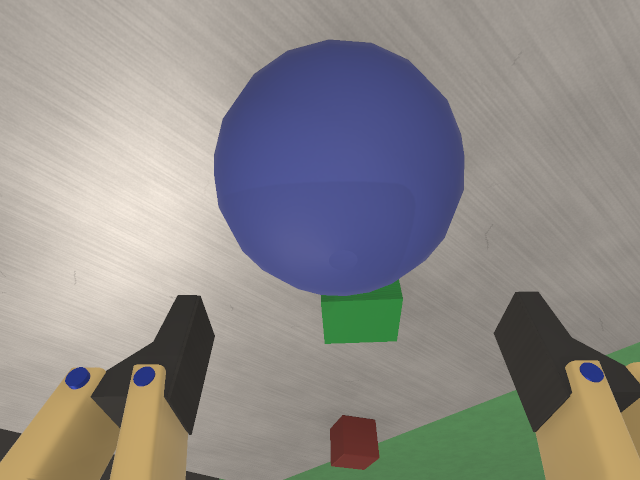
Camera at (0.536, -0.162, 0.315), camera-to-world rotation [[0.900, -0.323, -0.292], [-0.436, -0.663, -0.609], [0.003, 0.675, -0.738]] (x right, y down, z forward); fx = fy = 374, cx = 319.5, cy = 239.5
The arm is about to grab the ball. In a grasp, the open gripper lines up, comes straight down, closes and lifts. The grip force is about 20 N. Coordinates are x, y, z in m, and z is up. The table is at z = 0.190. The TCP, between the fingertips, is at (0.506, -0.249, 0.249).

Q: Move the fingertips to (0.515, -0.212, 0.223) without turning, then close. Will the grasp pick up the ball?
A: Yes.
